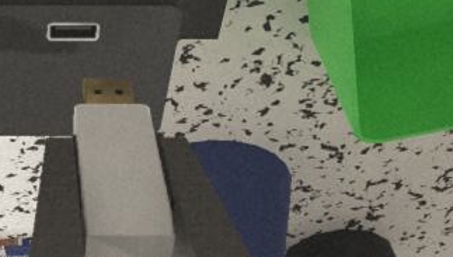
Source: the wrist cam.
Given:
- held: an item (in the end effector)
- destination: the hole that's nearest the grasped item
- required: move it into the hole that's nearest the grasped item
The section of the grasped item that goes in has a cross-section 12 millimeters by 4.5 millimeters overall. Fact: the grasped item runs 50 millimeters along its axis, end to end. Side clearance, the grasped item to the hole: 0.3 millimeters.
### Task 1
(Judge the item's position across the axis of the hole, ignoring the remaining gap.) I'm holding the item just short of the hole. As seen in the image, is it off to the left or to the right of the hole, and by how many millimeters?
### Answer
To the right, 7.5 mm
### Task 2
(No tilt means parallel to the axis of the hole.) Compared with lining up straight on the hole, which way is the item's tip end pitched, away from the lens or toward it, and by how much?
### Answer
Away from the lens, 8°
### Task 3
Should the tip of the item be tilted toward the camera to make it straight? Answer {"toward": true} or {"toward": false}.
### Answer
{"toward": true}
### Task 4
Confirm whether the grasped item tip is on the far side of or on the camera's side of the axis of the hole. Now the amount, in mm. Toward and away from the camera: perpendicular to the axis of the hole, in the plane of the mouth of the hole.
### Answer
Far side, 7.9 mm
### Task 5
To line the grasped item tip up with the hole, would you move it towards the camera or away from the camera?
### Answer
Towards
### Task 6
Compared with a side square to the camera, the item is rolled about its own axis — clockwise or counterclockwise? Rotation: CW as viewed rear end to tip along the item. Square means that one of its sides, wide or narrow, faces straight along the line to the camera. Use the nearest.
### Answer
Clockwise
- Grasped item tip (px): [105, 84]
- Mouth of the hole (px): [73, 32]
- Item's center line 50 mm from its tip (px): [129, 246]
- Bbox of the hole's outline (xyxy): [49, 25, 96, 38]
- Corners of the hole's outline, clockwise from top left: [49, 25], [96, 25], [95, 38], [49, 38]
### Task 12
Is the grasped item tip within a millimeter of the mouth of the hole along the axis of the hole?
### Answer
No
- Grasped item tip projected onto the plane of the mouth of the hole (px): [102, 50]
